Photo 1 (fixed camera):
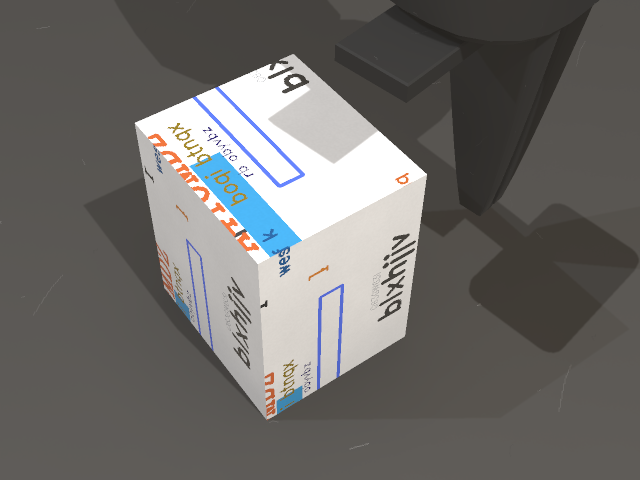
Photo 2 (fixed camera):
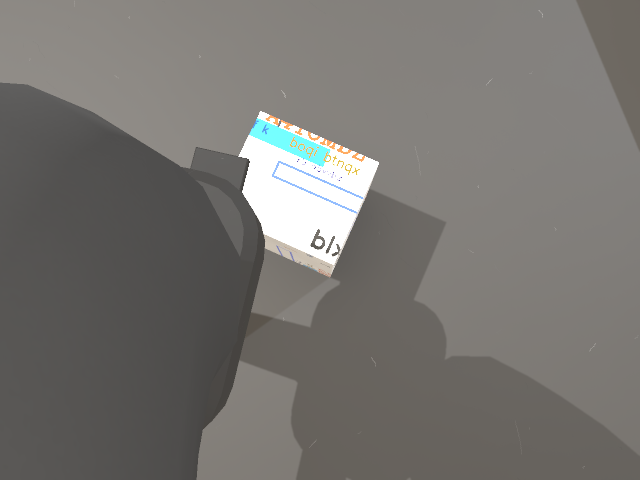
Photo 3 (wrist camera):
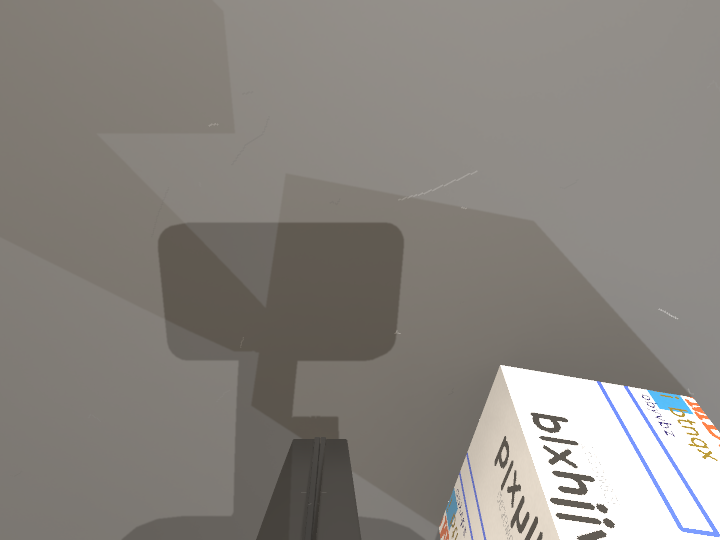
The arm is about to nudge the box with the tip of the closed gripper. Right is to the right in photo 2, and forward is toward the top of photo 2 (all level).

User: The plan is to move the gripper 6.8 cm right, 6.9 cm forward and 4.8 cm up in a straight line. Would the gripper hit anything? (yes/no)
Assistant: yes
